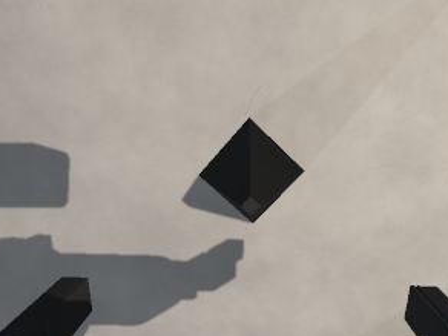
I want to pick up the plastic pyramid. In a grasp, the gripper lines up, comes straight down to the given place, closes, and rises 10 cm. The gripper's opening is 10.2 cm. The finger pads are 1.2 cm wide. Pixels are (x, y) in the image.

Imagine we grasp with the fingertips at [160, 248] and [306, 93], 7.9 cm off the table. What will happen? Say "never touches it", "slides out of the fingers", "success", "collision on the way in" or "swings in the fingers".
never touches it
